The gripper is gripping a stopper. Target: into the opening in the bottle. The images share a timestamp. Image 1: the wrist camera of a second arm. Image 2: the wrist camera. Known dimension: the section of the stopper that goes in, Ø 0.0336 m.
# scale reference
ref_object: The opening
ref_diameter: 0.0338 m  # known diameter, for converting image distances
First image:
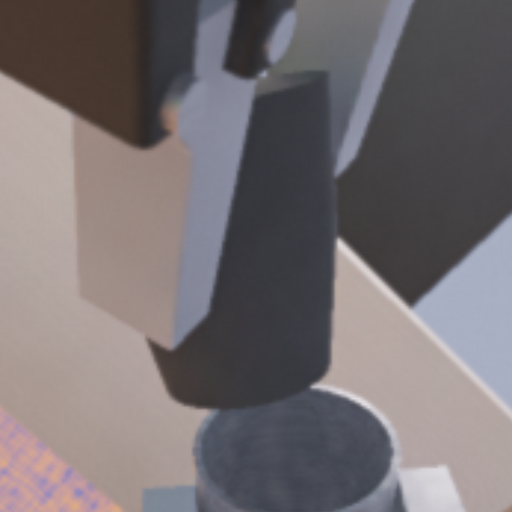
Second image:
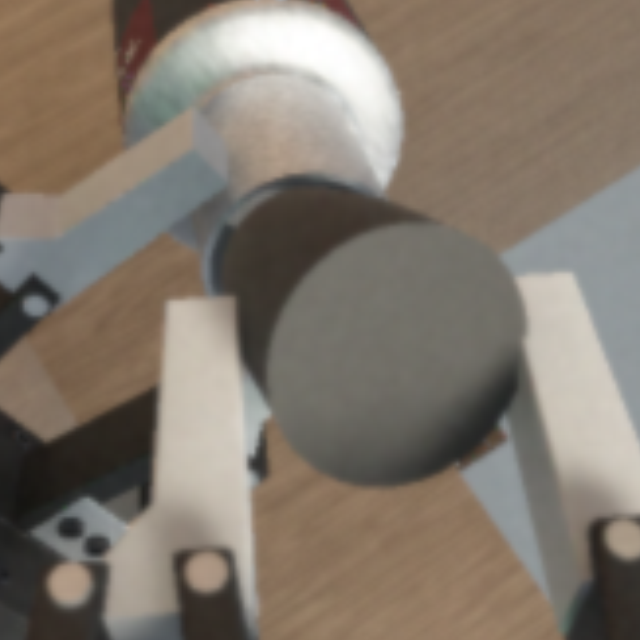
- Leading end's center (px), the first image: (247, 373)
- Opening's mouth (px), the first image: (296, 446)
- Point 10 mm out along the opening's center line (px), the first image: (298, 401)
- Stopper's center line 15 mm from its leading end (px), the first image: (232, 284)
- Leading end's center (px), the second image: (304, 270)
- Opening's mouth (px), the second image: (304, 265)
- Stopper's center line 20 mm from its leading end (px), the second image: (345, 308)
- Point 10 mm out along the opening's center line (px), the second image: (314, 296)
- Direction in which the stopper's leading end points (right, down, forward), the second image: [-0.28, -0.34, 0.90]
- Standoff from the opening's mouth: 14 mm
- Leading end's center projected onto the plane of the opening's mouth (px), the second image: (289, 226)
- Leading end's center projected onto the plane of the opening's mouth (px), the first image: (249, 438)

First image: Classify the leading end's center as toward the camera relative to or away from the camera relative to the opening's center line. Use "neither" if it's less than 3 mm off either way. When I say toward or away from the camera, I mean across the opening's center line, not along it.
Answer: neither

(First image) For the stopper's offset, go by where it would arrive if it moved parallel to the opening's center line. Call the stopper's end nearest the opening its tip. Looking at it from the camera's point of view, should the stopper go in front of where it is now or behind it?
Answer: front

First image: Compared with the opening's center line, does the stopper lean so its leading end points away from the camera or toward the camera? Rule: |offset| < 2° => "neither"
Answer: Toward

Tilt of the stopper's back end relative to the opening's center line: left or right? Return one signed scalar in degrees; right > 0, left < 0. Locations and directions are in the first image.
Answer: -9

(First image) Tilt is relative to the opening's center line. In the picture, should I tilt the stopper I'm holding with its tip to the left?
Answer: Yes

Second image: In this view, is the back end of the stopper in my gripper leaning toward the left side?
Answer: No
